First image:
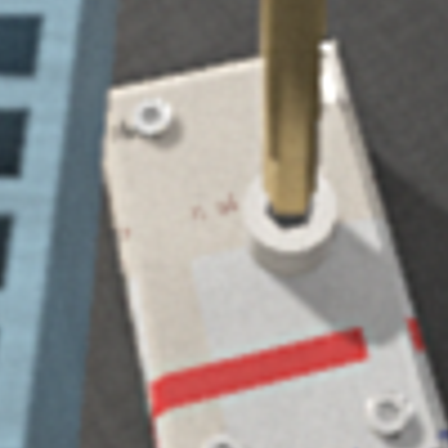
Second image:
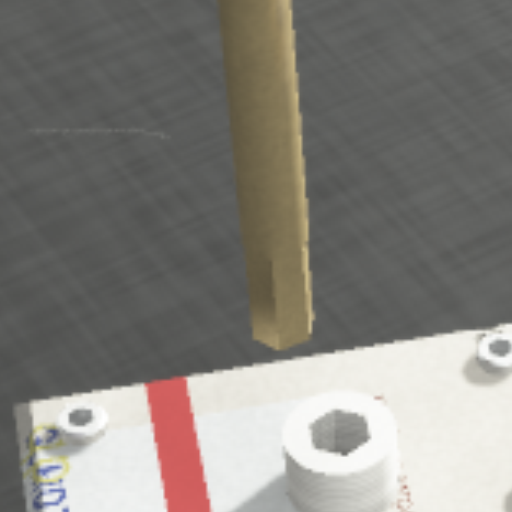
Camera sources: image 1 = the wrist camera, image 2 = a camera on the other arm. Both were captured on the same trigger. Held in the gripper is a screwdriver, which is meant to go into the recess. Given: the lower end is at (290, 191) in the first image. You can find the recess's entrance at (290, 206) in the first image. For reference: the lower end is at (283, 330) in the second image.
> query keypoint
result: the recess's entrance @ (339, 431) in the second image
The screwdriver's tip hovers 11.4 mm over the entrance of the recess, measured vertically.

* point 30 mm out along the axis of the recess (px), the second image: (319, 152)
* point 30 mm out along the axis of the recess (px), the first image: (294, 53)
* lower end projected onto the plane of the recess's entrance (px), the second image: (292, 430)

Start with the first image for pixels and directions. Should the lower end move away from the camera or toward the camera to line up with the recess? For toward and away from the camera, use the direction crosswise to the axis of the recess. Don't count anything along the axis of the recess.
away
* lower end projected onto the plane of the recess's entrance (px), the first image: (289, 243)
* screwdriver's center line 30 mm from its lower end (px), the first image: (294, 24)
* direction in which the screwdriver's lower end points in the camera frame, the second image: [-0.01, 0.74, 0.67]
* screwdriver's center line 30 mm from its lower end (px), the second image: (256, 29)

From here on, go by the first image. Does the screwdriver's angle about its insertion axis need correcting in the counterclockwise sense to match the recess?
Yes.
